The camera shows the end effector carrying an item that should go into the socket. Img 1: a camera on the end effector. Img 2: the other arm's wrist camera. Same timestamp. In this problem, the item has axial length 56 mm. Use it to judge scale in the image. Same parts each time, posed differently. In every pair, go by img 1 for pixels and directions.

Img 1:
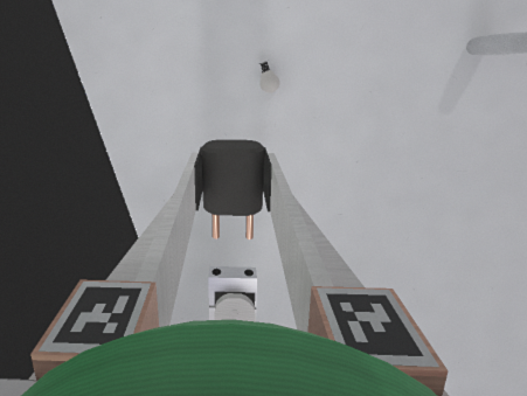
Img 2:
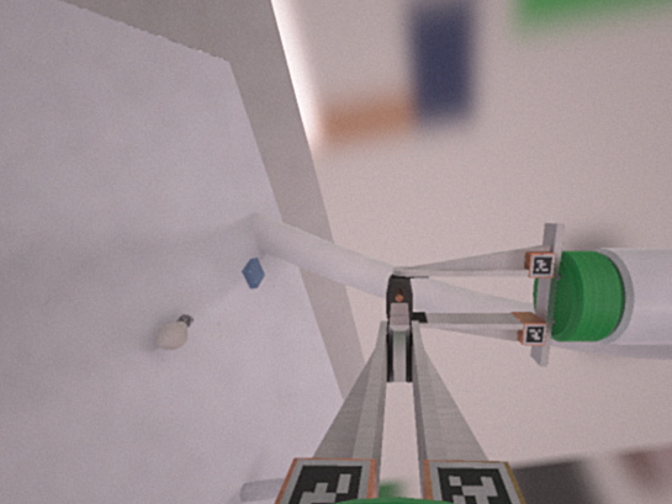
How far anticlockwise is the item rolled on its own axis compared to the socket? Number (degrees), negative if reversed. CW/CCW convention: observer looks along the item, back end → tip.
0.0
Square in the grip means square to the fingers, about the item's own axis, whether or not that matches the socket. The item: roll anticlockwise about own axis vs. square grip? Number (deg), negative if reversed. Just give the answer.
0.0
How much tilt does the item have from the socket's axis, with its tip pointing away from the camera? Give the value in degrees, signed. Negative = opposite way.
0.0
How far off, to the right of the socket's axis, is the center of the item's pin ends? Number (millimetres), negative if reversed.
0.0
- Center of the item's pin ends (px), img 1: (232, 237)

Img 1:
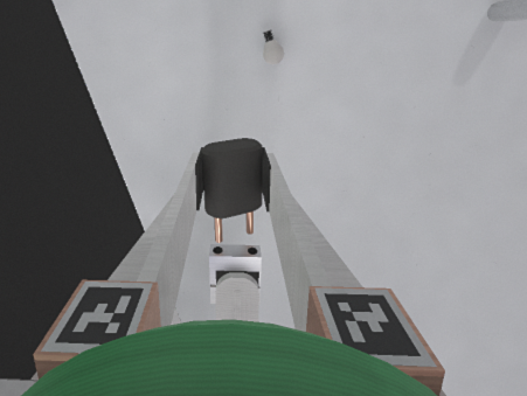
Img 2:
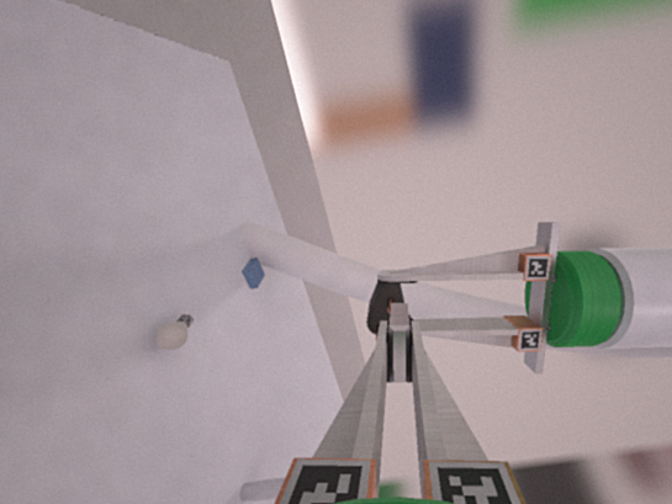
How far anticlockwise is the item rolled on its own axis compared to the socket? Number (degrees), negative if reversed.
21.9
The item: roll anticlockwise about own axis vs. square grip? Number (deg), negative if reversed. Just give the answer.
21.9
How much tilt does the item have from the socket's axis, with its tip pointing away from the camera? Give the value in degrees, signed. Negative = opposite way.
-2.9
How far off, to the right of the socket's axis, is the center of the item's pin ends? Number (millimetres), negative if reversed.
-0.2
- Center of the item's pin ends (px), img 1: (234, 236)

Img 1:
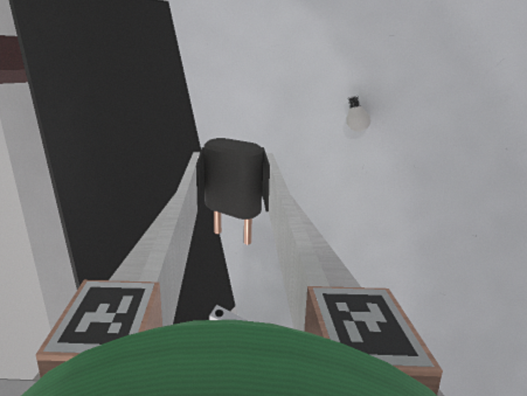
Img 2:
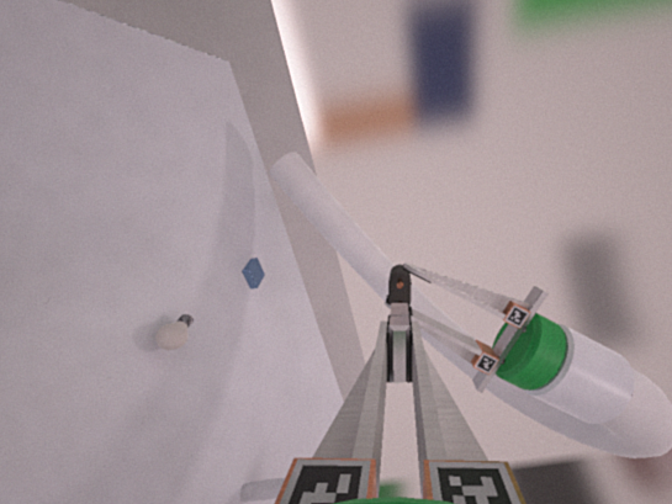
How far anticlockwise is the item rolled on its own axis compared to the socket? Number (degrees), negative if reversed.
0.0
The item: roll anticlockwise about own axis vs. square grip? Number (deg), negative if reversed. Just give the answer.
-27.7
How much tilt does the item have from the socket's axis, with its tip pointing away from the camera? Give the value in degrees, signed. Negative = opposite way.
0.1
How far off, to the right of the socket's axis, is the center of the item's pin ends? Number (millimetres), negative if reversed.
-0.2
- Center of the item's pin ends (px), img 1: (232, 237)
